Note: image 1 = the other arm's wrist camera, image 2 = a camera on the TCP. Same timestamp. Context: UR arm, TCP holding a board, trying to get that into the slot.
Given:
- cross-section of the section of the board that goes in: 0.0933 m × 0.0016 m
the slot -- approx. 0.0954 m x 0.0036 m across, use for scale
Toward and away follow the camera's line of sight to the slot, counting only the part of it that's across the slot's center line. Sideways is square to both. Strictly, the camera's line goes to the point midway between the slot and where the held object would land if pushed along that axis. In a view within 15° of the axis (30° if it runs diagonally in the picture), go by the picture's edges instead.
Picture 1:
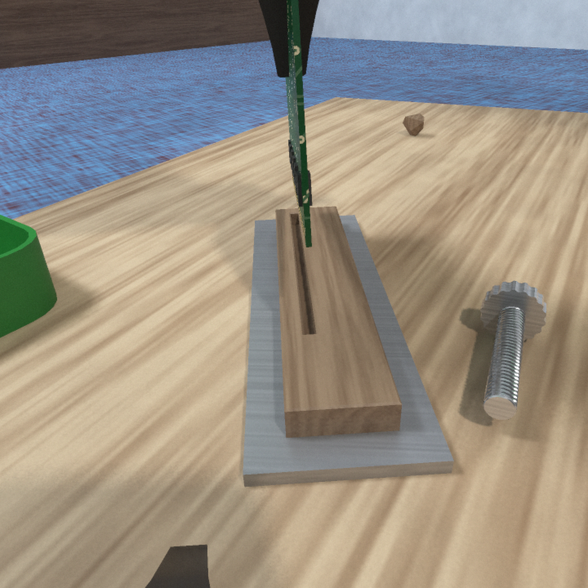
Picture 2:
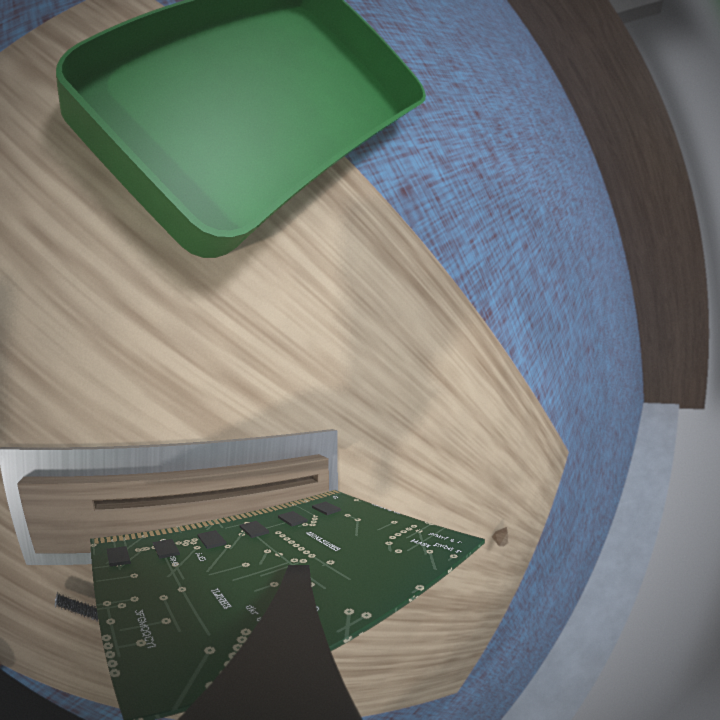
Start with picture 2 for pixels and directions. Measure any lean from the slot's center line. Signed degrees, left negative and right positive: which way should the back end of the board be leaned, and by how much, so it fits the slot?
-7°
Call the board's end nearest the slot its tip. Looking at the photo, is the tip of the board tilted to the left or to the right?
To the left.
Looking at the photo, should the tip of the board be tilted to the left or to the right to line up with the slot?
To the right.
